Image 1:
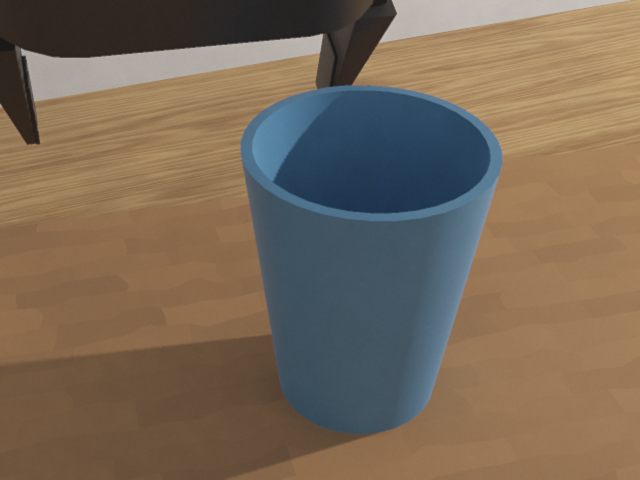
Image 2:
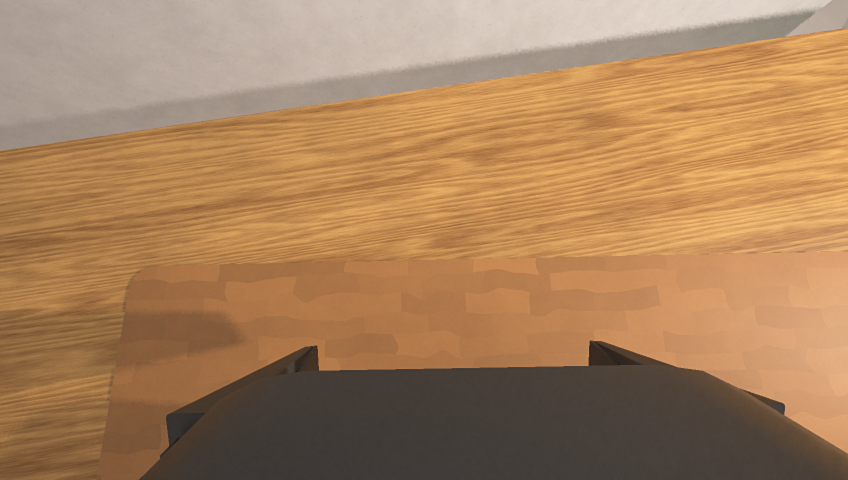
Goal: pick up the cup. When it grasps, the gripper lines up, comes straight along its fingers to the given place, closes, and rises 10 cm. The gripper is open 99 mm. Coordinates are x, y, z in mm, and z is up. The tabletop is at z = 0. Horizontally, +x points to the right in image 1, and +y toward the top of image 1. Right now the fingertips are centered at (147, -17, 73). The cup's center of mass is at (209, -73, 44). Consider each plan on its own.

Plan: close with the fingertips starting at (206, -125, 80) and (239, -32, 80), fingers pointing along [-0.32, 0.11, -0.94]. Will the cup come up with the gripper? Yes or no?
Yes

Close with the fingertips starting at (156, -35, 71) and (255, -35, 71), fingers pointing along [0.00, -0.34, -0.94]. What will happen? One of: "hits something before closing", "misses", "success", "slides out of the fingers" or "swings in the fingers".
slides out of the fingers

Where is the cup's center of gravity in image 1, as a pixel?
(362, 276)

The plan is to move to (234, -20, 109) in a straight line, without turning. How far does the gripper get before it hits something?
All the way

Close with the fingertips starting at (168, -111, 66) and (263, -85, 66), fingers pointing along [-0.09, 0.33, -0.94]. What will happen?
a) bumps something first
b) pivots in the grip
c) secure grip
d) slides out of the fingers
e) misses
d

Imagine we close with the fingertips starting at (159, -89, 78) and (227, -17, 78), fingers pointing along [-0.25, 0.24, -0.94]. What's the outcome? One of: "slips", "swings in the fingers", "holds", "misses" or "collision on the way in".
holds

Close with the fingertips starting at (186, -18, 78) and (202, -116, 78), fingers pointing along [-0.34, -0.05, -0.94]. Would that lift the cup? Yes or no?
Yes

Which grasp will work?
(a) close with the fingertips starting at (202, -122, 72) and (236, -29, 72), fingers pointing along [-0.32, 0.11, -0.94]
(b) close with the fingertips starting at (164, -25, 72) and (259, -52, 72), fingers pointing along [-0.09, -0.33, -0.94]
(a)

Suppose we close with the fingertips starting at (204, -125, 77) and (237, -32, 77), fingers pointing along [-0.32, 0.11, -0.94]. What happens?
It's held firmly, and lifts cleanly.

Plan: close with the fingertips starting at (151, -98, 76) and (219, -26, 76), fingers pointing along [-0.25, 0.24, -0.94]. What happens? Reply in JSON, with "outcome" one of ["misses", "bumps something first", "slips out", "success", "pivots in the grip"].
{"outcome": "success"}
